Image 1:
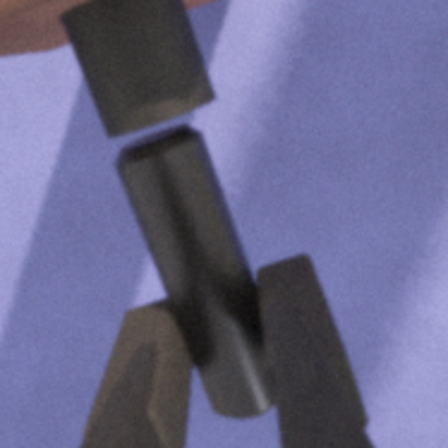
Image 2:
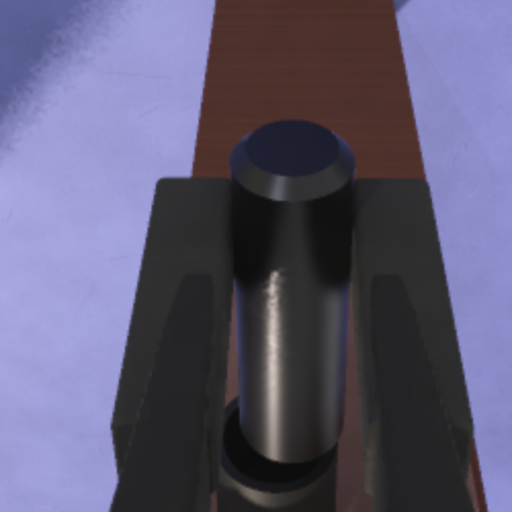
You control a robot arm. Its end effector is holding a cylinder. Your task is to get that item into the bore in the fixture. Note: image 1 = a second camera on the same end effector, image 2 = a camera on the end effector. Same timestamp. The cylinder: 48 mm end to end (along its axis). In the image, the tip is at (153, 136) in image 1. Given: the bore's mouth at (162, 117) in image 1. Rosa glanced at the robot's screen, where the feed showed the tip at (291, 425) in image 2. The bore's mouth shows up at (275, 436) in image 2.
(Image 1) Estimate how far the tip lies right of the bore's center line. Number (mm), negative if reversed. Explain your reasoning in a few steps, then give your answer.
Tip at (153, 136), bore at (162, 117)
Gap along the axis ≈ 2.2 mm
Pushed straight in, it lands at (148, 122)
Its miss has a component of 14.8 px left
Scale that way ≈ 6.74 px/mm
Offset = 14.8 / 6.74 = 2.2 mm
=> -2.2
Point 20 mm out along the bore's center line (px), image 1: (207, 238)
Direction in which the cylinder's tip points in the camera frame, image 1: [-0.33, -0.90, -0.28]
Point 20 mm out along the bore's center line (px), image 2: (274, 333)
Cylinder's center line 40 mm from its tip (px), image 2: (292, 198)
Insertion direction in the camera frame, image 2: [0.01, 0.87, 0.50]
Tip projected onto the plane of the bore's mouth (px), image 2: (291, 435)
